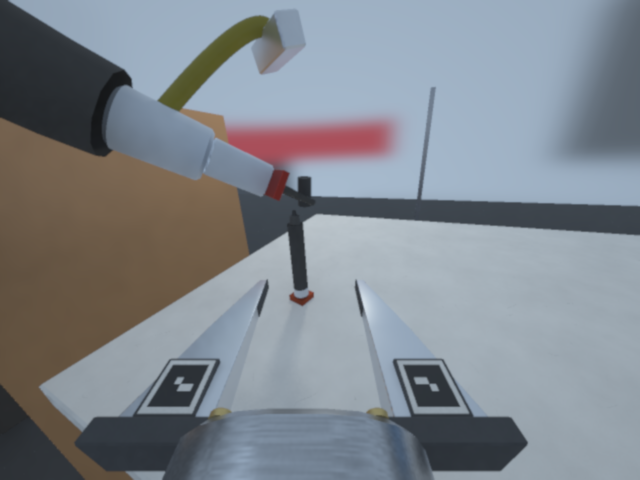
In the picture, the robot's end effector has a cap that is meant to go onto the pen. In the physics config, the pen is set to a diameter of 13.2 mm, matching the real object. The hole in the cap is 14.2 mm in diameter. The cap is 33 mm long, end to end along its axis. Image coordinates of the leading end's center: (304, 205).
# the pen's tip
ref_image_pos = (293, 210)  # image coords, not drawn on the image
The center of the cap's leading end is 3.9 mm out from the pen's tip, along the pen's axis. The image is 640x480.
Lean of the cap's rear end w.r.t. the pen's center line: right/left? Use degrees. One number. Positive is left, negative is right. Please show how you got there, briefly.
Leading end at (304, 205)
30 mm back along its center line: (304, 179)
If it were straight, that would be at (303, 179)
The difference has a component of 1.3 px right
At about 0.88 px/mm, that's 1.3 / 0.88 = 1.5 mm
Its rear end leans asin(1.5 / 30) = 3° that way, so its leading end points left
Answer: -3

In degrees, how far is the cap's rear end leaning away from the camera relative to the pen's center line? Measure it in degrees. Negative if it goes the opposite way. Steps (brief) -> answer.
If it were straight, the cap would be seen about 78° from end-on
It's seen about 72° from end-on
Its rear end leans 78 - 72 = 6° closer to the camera, so its leading end points farther from the camera
Answer: -6

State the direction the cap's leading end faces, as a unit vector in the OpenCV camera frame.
[-0.02, 0.89, 0.46]

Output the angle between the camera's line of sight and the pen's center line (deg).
77°

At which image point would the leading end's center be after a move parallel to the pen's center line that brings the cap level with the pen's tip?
(305, 208)

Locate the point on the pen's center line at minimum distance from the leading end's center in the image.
(293, 207)
